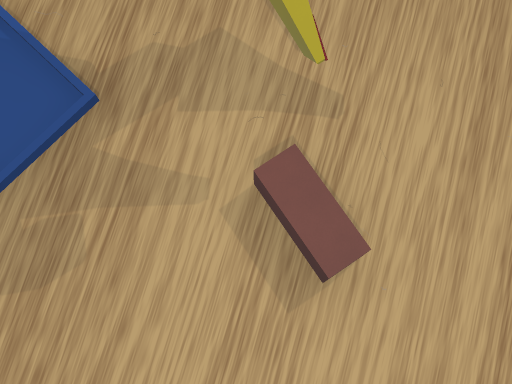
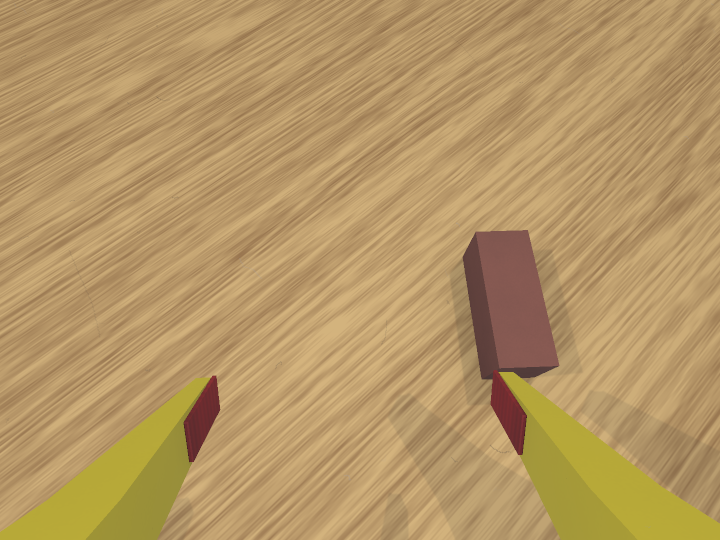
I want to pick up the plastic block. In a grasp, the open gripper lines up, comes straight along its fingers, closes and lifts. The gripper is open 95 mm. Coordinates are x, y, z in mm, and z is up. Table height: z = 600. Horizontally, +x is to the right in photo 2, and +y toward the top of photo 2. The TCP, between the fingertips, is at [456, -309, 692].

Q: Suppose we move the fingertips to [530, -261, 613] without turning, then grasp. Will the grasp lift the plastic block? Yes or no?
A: Yes
